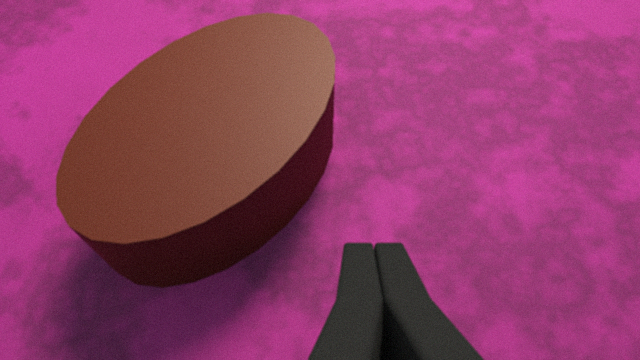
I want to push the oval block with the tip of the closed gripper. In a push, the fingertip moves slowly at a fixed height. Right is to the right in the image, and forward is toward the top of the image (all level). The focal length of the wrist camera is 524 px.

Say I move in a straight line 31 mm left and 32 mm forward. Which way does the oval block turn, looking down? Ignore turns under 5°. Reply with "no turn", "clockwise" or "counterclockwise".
no turn

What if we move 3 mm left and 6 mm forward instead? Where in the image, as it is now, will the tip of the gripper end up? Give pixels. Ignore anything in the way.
(357, 263)
